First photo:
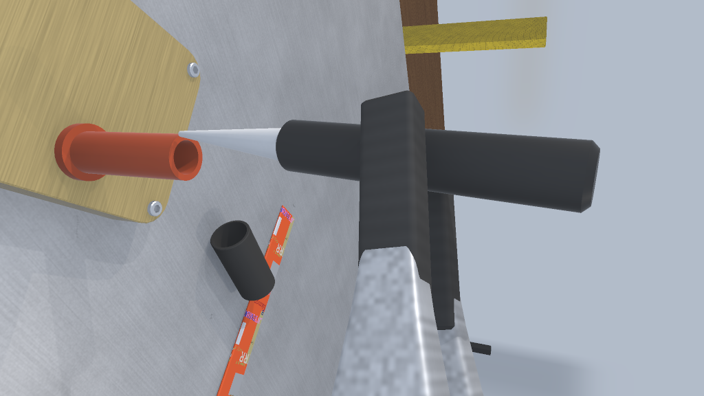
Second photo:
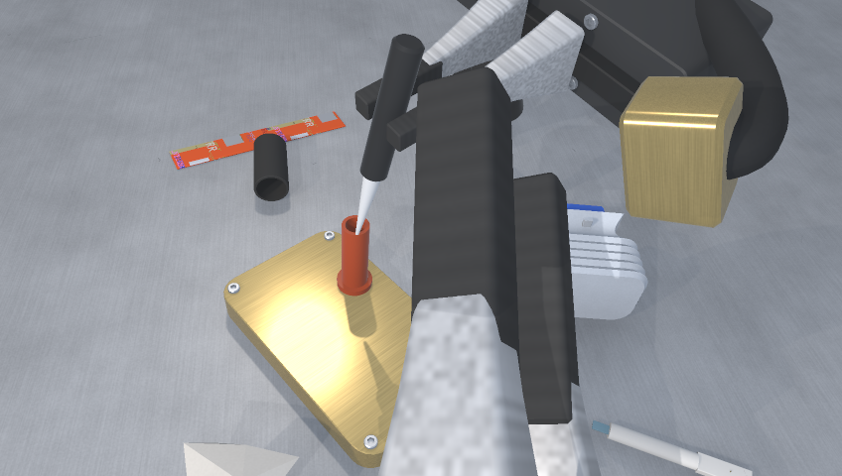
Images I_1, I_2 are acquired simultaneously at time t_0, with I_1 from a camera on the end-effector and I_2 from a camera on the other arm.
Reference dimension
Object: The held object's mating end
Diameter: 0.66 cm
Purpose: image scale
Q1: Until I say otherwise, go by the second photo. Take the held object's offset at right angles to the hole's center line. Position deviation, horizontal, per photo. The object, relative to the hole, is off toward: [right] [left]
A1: Right
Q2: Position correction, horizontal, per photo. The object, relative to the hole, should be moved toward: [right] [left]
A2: Left
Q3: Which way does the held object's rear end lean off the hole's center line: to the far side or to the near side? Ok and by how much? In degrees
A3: near side, 2°
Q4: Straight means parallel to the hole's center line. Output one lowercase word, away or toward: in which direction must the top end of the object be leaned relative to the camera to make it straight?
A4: away
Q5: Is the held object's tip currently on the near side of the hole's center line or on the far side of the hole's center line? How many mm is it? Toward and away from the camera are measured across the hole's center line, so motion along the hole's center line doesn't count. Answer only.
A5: near side, 6.4 mm
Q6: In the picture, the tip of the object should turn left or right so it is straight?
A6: right
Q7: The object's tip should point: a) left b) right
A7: b
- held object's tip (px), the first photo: [180, 133]
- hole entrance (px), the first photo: [186, 157]
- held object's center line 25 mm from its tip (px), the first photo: [265, 142]
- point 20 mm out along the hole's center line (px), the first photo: [259, 161]
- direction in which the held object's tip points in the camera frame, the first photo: [-0.86, -0.14, 0.50]
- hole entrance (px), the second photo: [355, 225]
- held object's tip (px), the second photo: [357, 233]
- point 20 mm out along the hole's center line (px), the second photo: [356, 186]
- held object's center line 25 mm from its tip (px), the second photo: [370, 186]
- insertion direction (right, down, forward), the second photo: [-0.09, 0.69, 0.72]
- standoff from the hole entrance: 1.8 mm
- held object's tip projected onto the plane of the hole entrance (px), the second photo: [357, 237]
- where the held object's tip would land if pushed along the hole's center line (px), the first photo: [174, 133]
